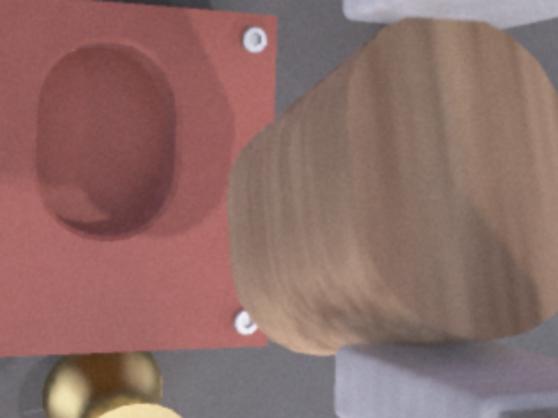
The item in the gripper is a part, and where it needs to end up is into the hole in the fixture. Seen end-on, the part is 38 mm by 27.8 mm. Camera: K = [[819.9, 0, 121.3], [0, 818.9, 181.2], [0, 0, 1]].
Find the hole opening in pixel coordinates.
(109, 139)

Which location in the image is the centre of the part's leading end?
(311, 234)

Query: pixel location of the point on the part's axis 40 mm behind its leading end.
(459, 170)

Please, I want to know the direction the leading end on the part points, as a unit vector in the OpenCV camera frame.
[-0.20, 0.24, 0.95]

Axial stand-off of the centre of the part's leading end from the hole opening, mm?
40.2 mm

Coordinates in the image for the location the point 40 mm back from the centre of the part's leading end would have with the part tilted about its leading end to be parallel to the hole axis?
(489, 265)

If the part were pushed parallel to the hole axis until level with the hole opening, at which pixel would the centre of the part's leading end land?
(214, 217)

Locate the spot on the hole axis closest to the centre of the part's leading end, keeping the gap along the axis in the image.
(179, 133)

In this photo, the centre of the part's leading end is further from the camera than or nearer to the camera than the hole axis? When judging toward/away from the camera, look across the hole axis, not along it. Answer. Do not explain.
further

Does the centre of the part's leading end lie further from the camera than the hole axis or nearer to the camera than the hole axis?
further

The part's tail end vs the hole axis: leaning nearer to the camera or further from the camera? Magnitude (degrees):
nearer, 5.4 degrees

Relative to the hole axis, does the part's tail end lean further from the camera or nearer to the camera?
nearer

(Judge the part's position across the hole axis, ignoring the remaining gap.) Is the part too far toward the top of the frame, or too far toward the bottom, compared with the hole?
Too far toward the bottom

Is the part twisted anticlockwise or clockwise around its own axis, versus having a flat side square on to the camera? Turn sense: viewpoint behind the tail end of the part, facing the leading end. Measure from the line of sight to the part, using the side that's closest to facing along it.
clockwise
